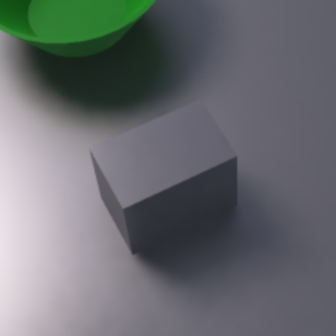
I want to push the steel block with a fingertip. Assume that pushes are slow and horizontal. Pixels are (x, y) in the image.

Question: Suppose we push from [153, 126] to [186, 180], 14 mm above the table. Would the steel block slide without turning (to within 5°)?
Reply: No

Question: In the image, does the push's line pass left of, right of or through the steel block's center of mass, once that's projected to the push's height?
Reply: Right of it

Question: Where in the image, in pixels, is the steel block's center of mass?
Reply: [166, 177]

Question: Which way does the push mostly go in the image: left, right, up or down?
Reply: down
